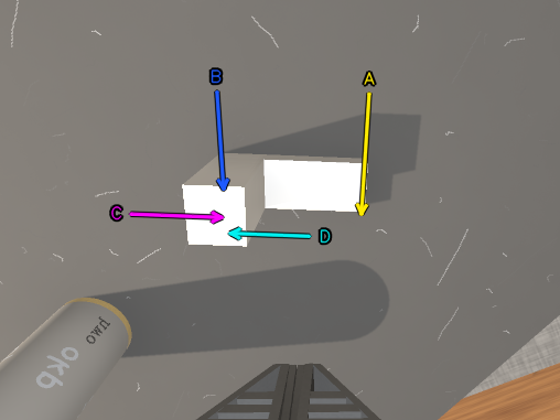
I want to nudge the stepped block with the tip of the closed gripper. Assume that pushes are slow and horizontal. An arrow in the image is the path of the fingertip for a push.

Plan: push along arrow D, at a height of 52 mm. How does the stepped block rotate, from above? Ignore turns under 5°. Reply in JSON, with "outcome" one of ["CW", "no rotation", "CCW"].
{"outcome": "CW"}
